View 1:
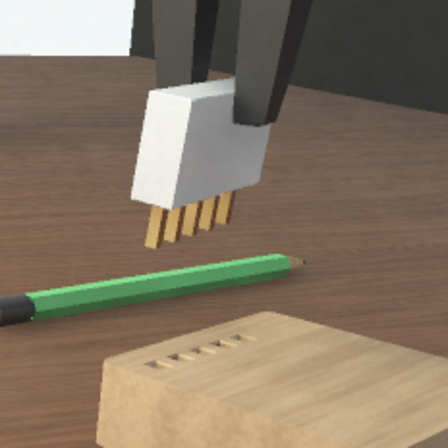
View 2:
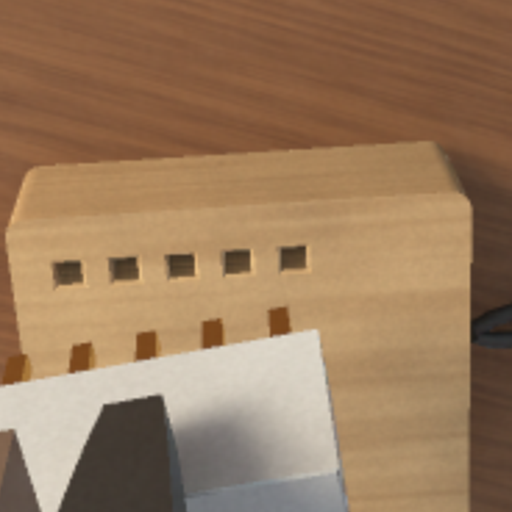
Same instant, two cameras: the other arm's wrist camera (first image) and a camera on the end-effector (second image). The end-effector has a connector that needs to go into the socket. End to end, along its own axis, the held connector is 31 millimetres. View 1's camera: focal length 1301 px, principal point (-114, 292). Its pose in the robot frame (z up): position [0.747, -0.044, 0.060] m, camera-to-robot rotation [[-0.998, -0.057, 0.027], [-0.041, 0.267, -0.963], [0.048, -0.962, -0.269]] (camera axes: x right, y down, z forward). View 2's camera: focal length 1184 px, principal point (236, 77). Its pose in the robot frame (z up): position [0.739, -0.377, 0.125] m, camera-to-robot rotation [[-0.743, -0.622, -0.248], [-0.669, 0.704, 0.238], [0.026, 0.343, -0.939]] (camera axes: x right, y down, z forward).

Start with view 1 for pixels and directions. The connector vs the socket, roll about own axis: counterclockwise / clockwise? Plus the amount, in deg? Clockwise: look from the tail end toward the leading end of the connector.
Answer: counterclockwise, 8 degrees

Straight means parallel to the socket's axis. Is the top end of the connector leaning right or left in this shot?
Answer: Right.

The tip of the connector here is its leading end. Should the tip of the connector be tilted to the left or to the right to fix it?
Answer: The tip should be tilted to the right.

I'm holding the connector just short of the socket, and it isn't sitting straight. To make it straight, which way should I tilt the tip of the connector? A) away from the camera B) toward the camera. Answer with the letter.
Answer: B

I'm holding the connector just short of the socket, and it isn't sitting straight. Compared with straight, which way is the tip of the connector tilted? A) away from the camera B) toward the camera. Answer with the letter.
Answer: A
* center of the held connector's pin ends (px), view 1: (189, 234)
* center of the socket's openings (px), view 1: (202, 351)
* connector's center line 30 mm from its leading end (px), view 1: (216, 93)
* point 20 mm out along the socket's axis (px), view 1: (213, 261)
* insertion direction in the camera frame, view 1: [-0.05, 0.96, 0.27]
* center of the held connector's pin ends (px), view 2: (148, 339)
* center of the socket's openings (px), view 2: (181, 267)
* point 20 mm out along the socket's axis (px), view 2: (179, 345)
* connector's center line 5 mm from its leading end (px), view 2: (147, 366)
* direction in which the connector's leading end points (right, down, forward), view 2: [-0.03, -0.42, 0.91]
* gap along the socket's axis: 25.3 mm
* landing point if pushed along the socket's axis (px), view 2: (156, 240)
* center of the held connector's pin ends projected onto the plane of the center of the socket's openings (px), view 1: (176, 348)
